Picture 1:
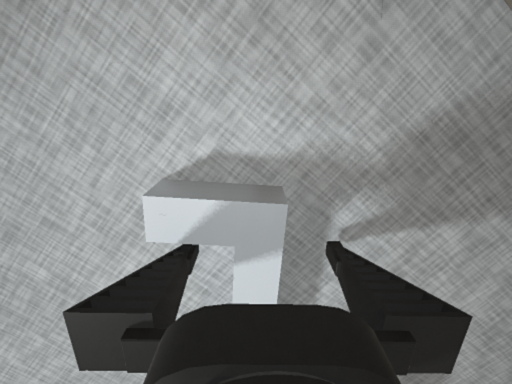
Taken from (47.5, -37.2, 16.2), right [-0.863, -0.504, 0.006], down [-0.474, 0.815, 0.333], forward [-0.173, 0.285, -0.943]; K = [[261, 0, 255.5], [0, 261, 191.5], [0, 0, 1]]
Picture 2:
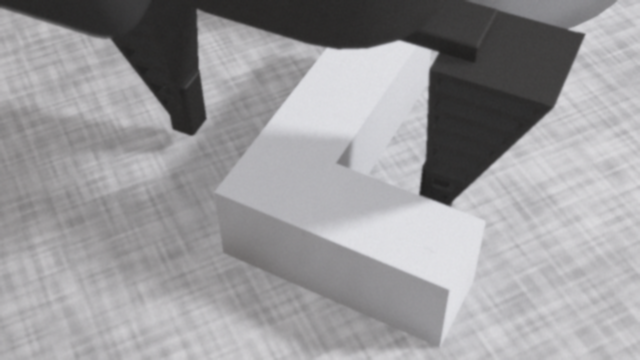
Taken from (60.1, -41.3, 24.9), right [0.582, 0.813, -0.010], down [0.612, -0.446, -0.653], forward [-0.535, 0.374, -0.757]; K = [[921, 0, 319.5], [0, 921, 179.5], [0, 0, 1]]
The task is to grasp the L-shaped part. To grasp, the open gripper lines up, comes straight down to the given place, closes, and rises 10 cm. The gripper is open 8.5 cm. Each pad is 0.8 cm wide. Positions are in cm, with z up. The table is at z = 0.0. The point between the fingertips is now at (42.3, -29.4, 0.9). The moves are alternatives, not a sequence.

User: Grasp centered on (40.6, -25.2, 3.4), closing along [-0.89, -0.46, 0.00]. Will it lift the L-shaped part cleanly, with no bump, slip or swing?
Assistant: No

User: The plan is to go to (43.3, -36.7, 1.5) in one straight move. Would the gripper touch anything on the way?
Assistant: Yes

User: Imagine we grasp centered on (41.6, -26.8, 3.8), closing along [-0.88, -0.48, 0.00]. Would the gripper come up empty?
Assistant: Yes

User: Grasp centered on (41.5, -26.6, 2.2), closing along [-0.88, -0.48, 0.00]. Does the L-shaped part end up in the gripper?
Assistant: Yes.

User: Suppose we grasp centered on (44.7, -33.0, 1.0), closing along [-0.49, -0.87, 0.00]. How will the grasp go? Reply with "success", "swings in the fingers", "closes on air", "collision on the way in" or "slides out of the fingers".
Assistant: collision on the way in
